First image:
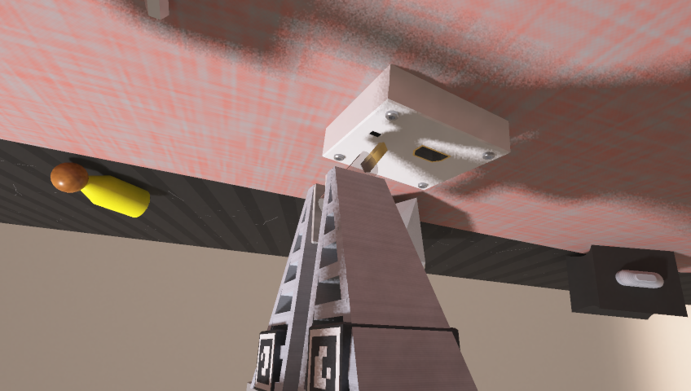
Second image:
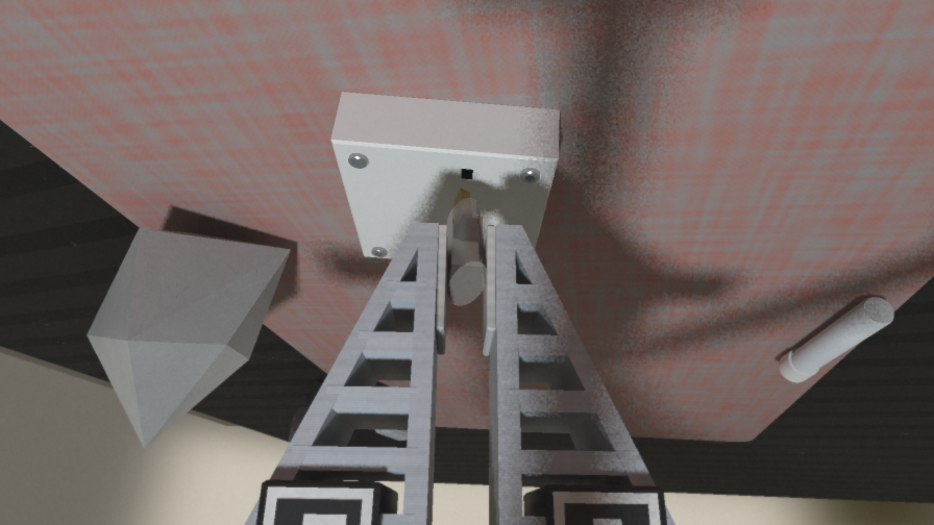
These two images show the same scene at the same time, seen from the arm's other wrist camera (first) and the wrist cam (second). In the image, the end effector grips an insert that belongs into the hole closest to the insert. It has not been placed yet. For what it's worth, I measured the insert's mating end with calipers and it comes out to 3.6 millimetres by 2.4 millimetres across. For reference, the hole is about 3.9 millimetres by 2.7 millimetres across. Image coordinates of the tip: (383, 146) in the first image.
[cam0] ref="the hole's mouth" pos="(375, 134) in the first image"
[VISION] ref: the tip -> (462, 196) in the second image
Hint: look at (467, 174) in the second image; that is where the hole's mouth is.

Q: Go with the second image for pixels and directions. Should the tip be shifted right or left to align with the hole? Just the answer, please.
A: right
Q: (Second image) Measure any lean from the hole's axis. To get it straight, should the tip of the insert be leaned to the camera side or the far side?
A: Lean it 32.8° to the camera side.
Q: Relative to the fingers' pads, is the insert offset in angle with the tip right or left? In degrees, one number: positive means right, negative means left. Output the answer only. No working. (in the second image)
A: -1.8
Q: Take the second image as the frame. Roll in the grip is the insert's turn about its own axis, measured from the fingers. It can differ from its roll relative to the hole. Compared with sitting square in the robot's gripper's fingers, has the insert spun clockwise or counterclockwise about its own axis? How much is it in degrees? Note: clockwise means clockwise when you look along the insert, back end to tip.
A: 25.1 degrees clockwise
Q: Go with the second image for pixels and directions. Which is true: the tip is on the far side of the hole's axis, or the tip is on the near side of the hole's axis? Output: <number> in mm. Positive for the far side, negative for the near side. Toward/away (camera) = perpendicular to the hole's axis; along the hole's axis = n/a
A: +4.4
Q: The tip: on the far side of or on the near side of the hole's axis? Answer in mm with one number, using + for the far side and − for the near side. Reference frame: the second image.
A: +4.4
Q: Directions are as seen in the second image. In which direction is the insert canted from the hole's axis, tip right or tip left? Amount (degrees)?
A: 4.1 degrees left
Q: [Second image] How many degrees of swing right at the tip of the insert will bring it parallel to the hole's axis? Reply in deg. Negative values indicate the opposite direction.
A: +4.1
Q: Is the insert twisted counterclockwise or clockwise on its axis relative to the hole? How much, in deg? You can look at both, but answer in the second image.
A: 24.5 degrees clockwise
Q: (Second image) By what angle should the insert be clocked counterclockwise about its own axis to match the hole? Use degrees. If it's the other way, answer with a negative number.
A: +24.5
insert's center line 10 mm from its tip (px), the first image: (370, 161)
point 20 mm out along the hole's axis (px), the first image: (370, 184)
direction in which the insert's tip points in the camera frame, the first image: [0.51, -0.62, 0.60]
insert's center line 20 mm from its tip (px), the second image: (464, 237)
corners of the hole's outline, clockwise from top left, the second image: (461, 168), (473, 169), (472, 179), (461, 178)
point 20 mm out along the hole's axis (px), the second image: (458, 251)
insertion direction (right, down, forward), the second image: [0.09, -0.89, 0.45]
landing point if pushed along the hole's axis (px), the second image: (463, 184)
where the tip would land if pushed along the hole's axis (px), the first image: (384, 138)
